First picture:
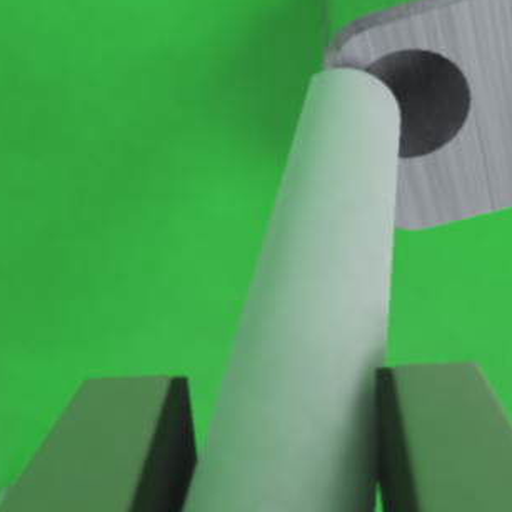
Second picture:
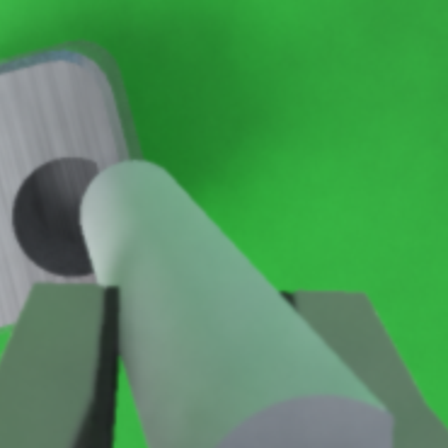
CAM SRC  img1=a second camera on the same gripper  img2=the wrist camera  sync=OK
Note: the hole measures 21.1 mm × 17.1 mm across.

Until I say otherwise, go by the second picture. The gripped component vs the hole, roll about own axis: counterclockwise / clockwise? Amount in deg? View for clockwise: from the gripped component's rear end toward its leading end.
16° clockwise

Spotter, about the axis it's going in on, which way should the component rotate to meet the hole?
Counterclockwise

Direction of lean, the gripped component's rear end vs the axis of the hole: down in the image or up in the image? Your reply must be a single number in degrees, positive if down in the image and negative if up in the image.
-1

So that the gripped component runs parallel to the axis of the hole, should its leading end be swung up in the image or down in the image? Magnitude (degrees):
1° up

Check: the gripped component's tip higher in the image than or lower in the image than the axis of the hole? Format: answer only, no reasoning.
higher

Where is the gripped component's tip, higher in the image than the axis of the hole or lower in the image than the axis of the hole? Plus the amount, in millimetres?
0.9 mm higher

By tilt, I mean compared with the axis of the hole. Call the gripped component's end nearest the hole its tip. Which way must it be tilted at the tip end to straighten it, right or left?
right
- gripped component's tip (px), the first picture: [344, 117]
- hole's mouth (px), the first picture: [408, 106]
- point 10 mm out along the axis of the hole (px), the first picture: [417, 138]
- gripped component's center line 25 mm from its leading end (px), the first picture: [326, 212]
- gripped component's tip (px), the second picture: [133, 213]
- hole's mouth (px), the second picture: [71, 217]
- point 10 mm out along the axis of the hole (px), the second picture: [66, 231]
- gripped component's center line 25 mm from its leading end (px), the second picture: [155, 250]
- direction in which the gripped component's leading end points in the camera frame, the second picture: [-0.12, 0.01, 0.99]
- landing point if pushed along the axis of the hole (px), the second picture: [134, 212]
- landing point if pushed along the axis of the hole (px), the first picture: [344, 114]
